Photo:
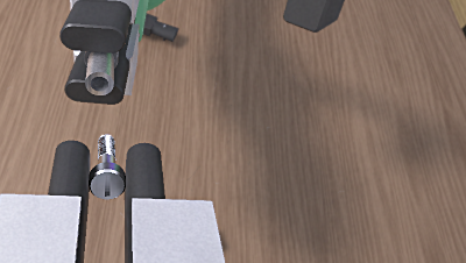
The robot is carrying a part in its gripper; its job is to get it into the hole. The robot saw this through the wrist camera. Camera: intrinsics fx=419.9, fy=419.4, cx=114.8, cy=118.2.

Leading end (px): [106, 141]
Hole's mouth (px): [99, 84]
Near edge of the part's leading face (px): [106, 134]
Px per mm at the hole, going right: 2.8
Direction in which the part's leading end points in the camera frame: [-0.03, -0.47, 0.88]
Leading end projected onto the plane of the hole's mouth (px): [107, 119]

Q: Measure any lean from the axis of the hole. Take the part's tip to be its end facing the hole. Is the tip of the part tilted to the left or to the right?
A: The tip is tilted to the left.

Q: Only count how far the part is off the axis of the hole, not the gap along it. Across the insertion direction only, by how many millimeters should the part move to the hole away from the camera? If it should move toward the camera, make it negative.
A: -16.2 mm

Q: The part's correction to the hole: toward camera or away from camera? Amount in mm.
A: Toward camera, 16.2 mm.

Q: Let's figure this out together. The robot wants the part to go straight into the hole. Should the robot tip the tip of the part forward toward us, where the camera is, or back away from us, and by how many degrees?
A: Forward toward us, 11 degrees.
